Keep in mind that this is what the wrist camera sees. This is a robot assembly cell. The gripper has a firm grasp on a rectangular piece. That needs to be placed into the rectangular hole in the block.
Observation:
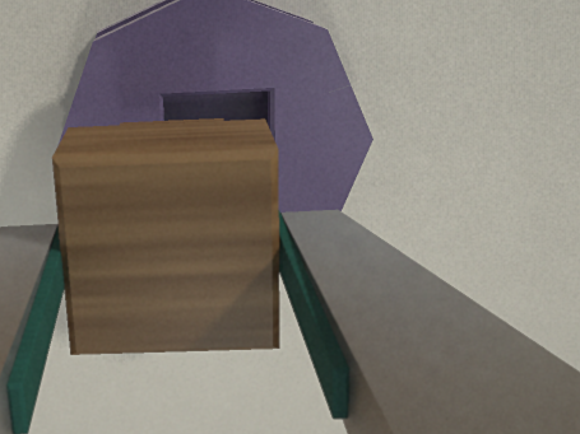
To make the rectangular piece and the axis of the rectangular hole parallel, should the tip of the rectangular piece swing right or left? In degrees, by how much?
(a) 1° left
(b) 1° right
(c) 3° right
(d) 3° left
d
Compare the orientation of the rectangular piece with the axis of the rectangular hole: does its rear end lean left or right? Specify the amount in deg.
left, 3°
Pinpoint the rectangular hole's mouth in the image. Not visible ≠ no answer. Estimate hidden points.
(217, 122)
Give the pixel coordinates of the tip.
(172, 143)
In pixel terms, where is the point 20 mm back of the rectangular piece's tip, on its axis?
(171, 180)
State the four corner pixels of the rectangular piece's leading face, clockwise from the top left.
(120, 122), (223, 118), (224, 164), (123, 168)
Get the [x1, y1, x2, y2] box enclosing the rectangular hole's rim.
[163, 91, 271, 152]
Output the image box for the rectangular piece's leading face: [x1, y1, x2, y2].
[120, 118, 224, 168]
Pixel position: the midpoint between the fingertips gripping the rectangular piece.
(170, 232)
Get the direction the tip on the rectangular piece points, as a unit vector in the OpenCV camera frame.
[0.02, -0.25, 0.97]
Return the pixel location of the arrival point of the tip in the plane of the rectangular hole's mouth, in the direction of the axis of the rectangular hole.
(170, 125)
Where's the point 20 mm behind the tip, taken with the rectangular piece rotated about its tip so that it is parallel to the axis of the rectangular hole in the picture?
(177, 179)
